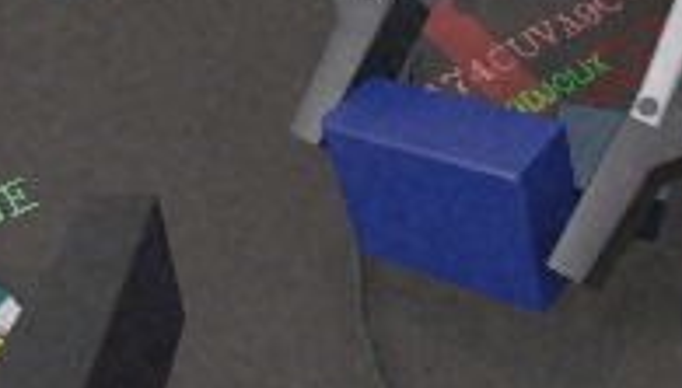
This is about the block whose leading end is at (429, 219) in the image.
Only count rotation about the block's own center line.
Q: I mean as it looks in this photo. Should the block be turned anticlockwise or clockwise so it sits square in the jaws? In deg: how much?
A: 15.4° clockwise
